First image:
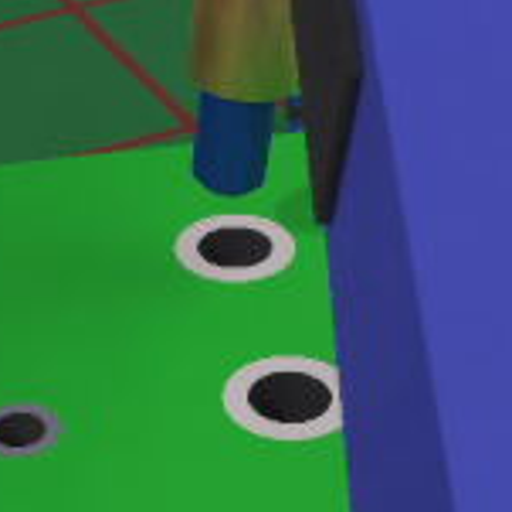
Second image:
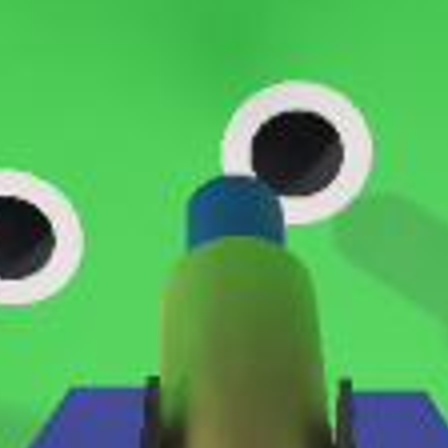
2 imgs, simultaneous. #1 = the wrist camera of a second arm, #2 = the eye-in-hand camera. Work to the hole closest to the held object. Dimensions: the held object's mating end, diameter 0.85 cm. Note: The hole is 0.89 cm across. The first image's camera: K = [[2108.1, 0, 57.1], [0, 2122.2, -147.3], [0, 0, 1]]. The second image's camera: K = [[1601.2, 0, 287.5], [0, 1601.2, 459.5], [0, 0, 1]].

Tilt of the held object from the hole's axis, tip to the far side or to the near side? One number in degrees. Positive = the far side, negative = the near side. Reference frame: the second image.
-8
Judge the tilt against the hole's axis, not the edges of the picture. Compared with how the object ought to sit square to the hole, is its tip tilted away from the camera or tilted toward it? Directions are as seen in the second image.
Toward it
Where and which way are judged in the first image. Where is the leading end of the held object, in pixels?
[226, 182]
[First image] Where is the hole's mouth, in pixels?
[234, 247]
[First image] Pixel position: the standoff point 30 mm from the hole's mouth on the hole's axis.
[229, 18]
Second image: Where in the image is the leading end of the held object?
[234, 208]
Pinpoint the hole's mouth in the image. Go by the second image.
[296, 154]
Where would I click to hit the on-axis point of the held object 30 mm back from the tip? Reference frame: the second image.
[245, 428]
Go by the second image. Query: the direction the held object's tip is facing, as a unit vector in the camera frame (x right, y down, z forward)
[-0.05, -0.65, 0.75]
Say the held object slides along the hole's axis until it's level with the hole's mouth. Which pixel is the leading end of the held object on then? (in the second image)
[232, 153]
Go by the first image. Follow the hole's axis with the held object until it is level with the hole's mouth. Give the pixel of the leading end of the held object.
[229, 276]
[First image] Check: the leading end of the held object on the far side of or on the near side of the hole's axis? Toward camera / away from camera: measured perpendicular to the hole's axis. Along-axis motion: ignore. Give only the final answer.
Near side
